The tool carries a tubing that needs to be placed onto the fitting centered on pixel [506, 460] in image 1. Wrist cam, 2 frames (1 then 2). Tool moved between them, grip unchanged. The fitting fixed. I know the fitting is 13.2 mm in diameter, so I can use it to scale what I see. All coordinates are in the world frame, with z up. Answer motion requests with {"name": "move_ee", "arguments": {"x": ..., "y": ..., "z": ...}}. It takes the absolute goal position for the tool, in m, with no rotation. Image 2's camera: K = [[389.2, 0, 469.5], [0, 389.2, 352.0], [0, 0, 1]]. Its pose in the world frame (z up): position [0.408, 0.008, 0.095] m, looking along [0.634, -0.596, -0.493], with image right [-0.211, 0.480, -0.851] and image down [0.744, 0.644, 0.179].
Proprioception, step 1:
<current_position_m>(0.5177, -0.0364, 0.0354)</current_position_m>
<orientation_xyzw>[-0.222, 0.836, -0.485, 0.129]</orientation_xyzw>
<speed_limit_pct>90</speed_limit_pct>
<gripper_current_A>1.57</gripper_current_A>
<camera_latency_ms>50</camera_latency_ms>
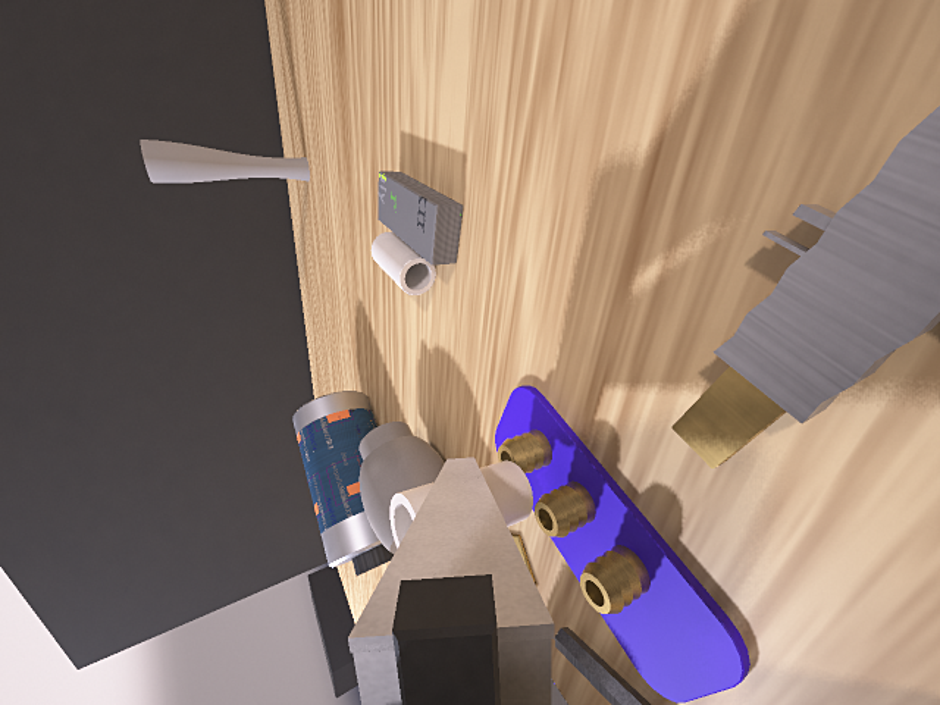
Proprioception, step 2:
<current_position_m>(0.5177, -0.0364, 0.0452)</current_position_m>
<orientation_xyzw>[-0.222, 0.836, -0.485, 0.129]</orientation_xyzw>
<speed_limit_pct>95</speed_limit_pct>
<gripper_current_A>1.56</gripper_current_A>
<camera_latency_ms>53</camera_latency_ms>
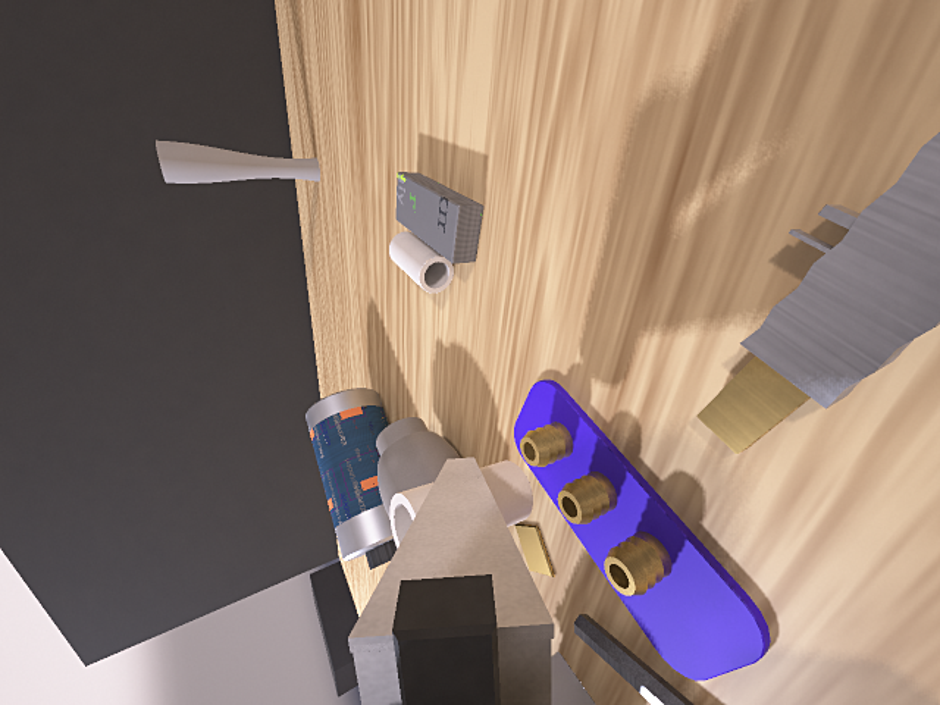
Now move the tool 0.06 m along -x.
{"name": "move_ee", "arguments": {"x": 0.4577, "y": -0.0364, "z": 0.0452}}
